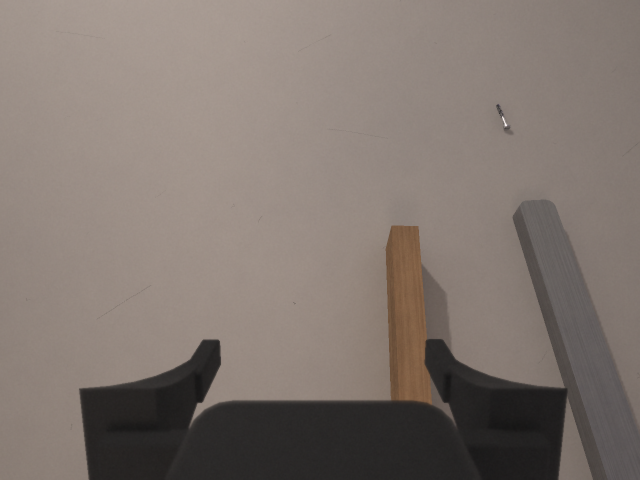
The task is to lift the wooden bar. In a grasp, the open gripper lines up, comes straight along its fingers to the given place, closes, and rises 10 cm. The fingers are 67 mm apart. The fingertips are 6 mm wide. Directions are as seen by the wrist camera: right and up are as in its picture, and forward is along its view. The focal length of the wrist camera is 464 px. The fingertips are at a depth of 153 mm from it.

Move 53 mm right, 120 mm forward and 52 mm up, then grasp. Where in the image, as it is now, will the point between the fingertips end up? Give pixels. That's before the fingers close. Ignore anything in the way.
(411, 214)

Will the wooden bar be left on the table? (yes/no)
yes

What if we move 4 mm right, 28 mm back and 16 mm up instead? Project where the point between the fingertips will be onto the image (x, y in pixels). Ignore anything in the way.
(337, 316)

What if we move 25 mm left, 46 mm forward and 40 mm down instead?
(263, 420)

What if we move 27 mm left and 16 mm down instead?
(239, 402)

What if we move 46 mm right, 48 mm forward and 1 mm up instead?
(427, 323)

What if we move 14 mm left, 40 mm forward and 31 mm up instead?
(289, 253)

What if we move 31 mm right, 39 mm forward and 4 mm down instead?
(397, 339)

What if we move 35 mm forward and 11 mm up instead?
(322, 304)

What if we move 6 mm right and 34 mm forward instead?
(336, 331)
